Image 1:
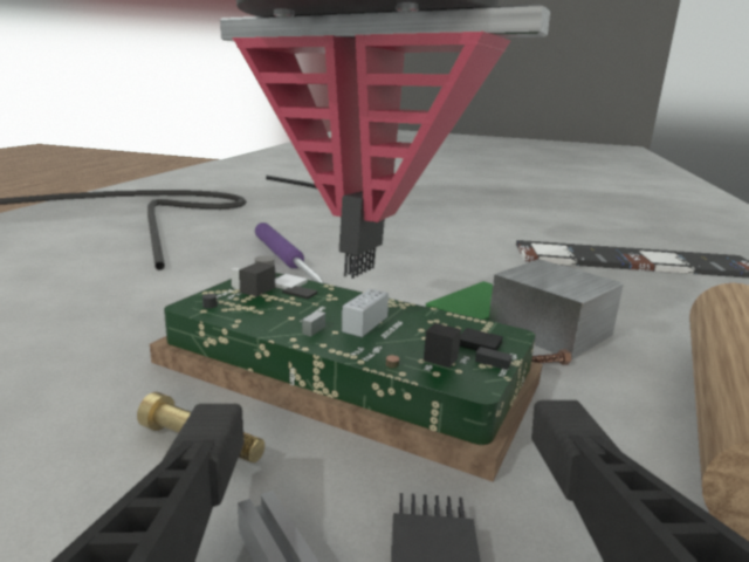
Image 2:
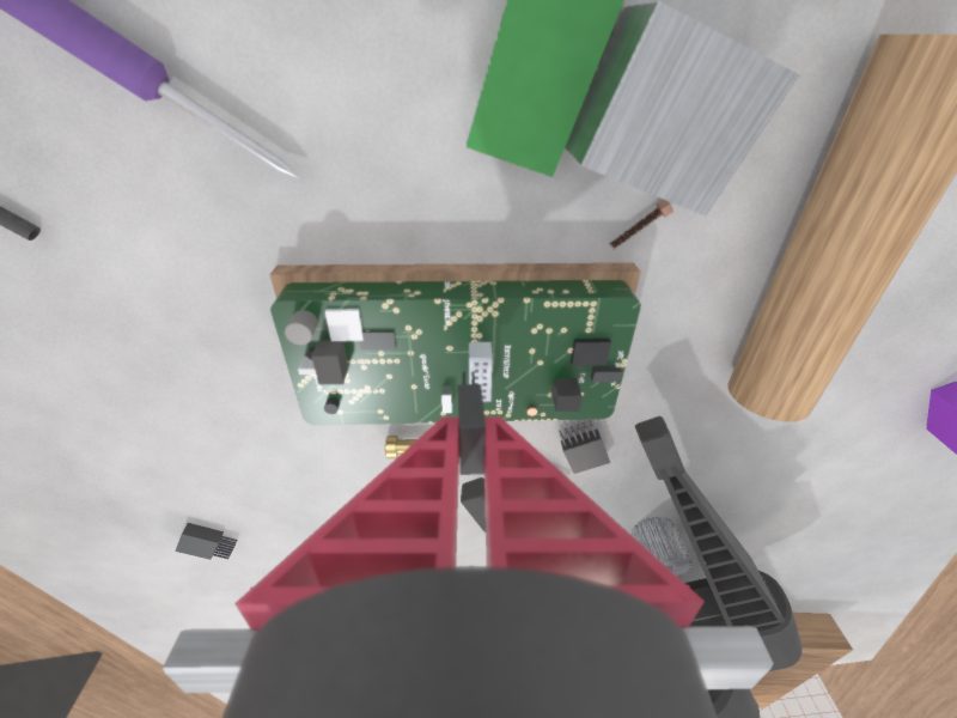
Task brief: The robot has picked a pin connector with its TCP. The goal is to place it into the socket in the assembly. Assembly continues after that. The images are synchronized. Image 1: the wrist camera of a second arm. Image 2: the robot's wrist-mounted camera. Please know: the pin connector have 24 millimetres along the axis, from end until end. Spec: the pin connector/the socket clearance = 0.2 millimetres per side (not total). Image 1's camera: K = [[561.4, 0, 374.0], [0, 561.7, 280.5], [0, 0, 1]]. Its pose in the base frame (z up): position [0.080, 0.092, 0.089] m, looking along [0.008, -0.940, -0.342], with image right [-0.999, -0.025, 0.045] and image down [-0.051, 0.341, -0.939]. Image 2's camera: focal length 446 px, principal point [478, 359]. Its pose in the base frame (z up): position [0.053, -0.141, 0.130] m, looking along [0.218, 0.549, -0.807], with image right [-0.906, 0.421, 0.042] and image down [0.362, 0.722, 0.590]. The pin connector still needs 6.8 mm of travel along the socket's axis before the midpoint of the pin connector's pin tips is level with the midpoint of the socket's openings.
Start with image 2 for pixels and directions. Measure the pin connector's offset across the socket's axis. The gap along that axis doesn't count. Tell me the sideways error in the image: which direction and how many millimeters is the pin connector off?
Left, 3.7 mm
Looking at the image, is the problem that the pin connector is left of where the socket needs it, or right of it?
It's left of it.
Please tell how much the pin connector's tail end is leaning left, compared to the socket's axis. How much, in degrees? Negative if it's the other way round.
-1.3
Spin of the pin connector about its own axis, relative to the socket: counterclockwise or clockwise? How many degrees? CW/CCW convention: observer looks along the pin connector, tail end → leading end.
0.0°
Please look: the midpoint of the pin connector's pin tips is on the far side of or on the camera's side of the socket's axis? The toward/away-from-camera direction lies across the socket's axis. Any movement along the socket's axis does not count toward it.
Camera's side
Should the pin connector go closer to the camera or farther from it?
Farther
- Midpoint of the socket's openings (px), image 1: [366, 298]
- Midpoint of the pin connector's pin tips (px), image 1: [359, 272]
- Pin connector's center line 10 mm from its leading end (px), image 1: [361, 239]
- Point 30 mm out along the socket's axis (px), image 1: [370, 198]
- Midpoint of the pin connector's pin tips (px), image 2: [468, 391]
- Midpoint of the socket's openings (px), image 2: [480, 381]
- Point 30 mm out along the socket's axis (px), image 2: [486, 458]
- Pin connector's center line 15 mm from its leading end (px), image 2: [470, 427]
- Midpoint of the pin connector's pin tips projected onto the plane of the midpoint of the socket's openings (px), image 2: [467, 376]
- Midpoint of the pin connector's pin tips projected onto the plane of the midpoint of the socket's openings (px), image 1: [358, 293]
